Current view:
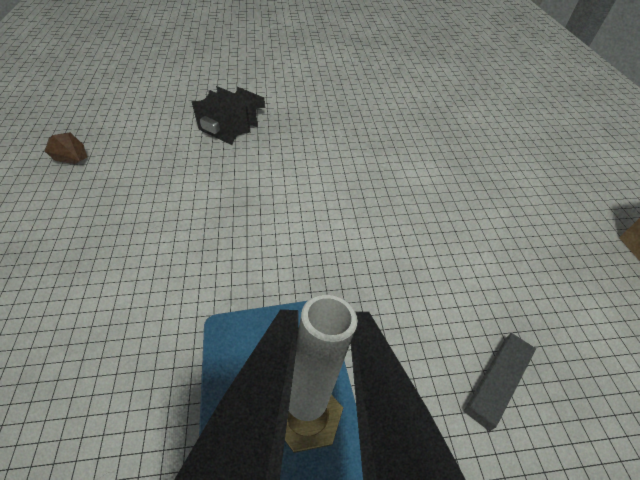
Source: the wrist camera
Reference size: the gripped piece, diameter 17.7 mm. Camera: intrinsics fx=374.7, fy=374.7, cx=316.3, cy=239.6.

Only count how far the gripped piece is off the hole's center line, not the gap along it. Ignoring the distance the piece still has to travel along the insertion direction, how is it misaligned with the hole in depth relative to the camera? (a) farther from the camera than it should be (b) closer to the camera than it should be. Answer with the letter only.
b
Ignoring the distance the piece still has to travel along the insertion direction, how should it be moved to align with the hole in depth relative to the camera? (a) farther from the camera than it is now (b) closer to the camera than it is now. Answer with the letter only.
a
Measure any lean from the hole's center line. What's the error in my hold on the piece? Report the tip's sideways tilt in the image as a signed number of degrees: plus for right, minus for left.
-8°
